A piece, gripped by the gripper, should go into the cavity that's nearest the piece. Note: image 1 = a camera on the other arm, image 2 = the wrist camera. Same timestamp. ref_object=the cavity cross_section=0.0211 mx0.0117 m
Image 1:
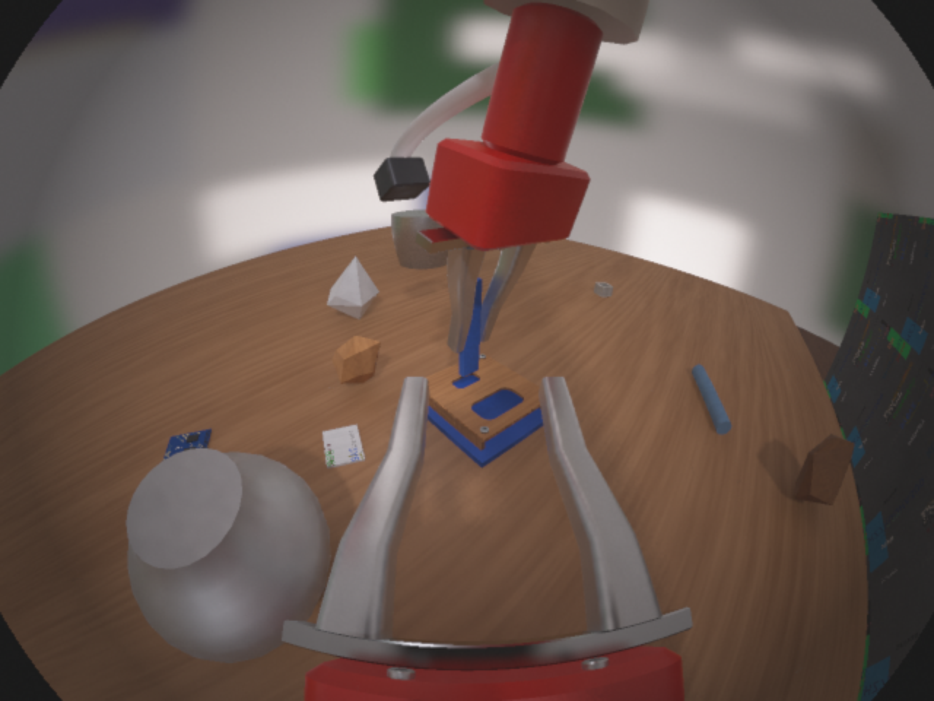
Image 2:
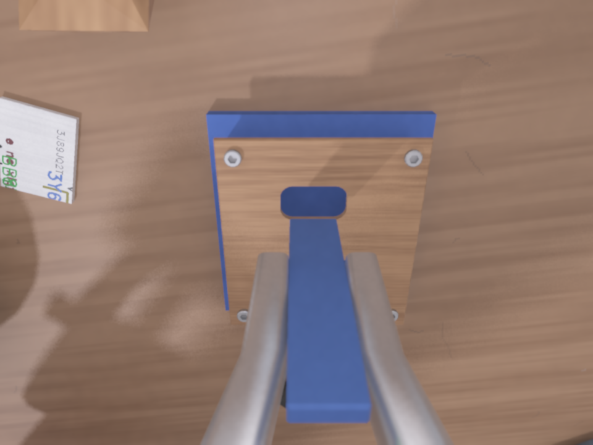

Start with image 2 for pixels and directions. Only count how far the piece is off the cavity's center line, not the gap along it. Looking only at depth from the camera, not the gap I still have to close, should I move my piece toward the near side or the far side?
Toward the near side.

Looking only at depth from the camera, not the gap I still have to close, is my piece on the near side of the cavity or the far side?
It's on the far side.

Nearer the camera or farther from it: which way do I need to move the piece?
Nearer the camera.

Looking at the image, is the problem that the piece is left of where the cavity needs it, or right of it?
It's left of it.

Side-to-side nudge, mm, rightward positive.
0.8 mm

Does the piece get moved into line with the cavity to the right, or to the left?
right
